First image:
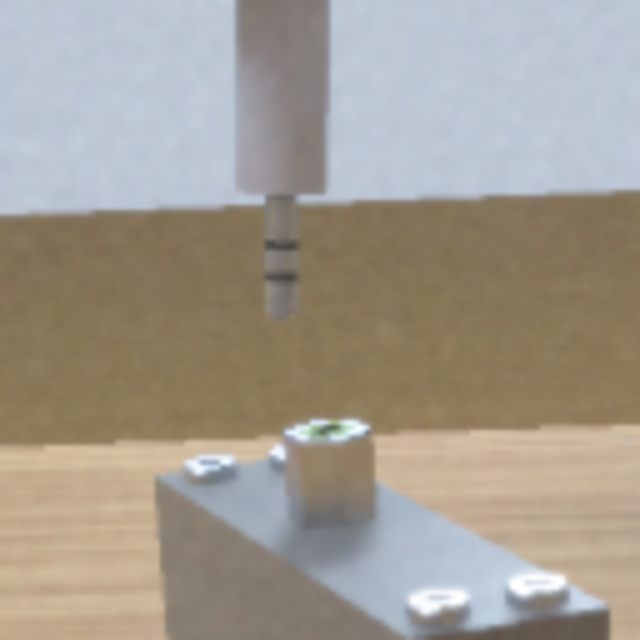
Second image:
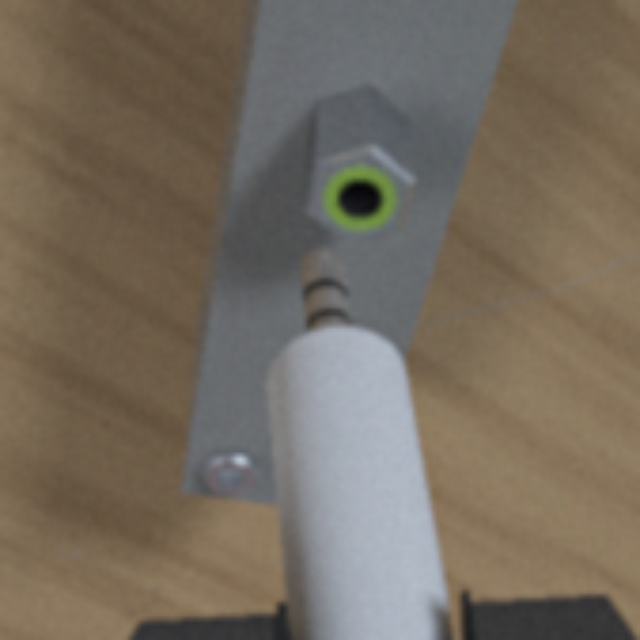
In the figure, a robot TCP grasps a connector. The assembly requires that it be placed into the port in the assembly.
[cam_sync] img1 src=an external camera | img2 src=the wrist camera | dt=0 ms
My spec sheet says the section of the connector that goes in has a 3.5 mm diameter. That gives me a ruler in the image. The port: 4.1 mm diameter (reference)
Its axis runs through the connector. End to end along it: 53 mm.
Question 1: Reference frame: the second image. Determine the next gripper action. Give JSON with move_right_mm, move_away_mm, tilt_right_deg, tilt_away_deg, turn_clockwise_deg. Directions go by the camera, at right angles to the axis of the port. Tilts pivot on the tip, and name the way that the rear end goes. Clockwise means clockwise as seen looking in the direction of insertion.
{"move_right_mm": 3.4, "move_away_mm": 2.6, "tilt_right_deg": -5, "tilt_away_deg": 0, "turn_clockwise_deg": 0}
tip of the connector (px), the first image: (281, 318)
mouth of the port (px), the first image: (327, 430)
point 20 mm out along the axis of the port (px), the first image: (315, 251)
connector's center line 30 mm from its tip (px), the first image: (282, 43)
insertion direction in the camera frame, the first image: [0.04, 0.97, 0.24]
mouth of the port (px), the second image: (360, 199)
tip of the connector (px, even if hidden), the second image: (320, 263)
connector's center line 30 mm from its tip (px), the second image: (359, 547)
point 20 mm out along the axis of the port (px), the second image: (365, 349)
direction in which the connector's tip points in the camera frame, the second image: [-0.12, -0.77, 0.62]
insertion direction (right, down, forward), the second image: [-0.04, -0.77, 0.63]
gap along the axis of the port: 12.7 mm
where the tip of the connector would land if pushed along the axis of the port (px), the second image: (320, 172)
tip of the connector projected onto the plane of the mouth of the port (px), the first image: (288, 431)
